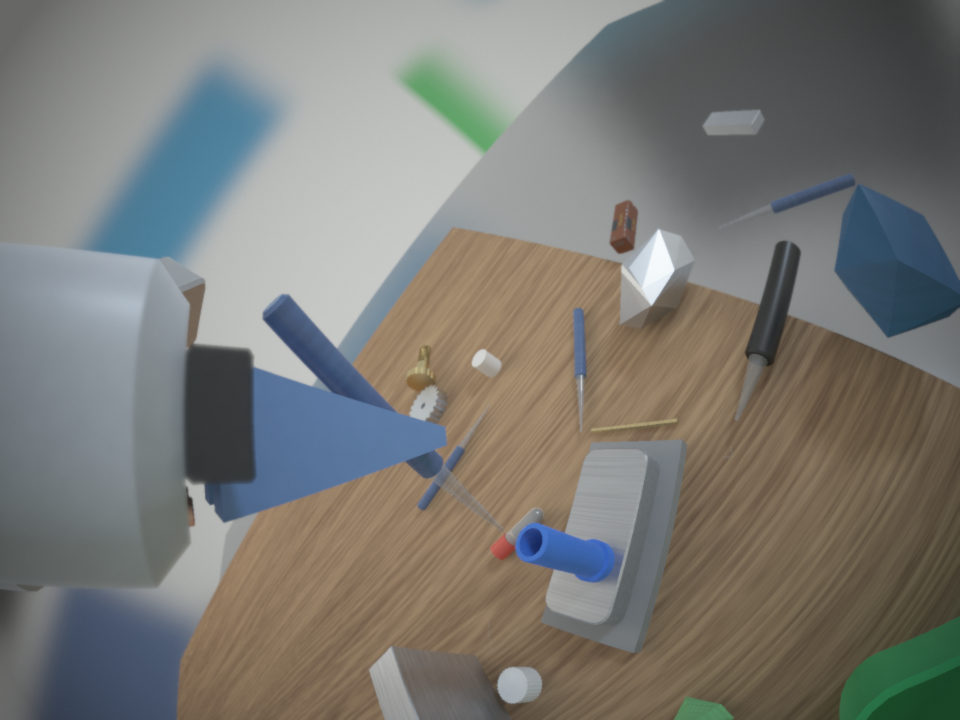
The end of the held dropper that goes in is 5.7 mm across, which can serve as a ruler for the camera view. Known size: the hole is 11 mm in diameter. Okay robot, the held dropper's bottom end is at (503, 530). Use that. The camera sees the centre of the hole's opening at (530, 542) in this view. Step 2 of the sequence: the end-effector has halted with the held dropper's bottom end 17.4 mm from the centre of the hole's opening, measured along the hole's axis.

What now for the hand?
Tilt the held dropper's tail end 13 deg toward the bottom of the picture and 9 deg to the far side, pivoting on its tip. Shift the held dropper 2.3 mm to the far side. Then guide it straight in.
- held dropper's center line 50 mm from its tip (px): (409, 446)
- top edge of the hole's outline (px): (535, 528)
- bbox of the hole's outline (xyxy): [519, 528, 542, 556]
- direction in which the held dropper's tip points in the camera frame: [0.51, 0.69, 0.51]
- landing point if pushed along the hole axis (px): (535, 541)
